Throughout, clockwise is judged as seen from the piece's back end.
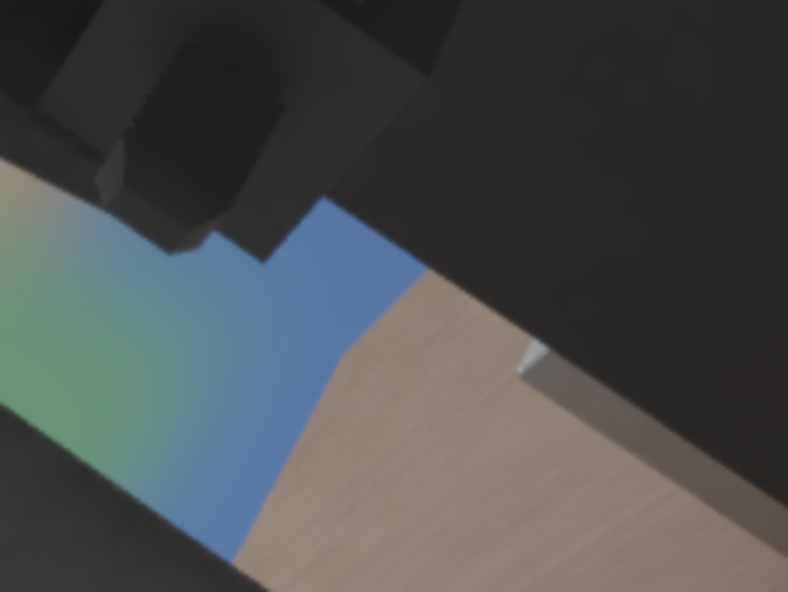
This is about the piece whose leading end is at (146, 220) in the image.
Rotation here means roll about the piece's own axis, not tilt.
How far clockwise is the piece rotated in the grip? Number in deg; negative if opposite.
0
